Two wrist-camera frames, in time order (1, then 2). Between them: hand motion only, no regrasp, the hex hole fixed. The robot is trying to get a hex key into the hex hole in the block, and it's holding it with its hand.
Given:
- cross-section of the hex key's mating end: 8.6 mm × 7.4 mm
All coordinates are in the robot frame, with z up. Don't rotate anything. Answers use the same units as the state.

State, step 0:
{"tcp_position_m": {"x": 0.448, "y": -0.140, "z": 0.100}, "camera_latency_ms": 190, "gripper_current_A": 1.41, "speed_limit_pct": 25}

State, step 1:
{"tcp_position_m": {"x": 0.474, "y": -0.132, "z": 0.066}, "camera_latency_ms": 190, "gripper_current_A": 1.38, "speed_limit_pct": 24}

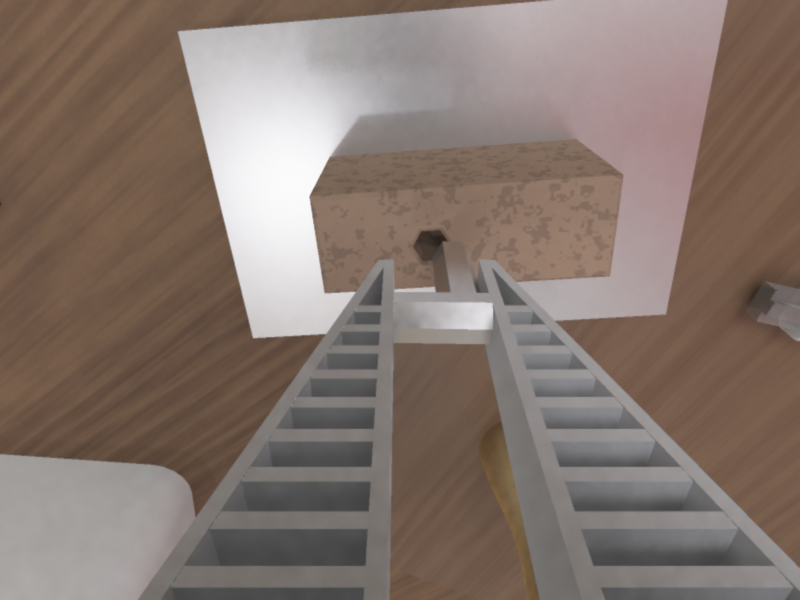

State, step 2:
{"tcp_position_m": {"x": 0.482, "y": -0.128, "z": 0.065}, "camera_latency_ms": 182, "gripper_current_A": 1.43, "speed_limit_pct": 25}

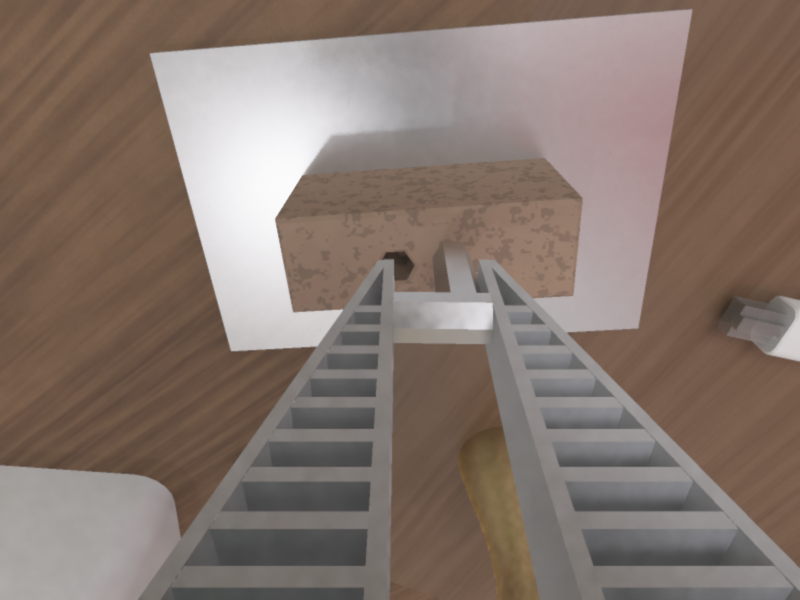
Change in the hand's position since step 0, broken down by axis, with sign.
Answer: {"x": 0.034, "y": 0.012, "z": -0.035}
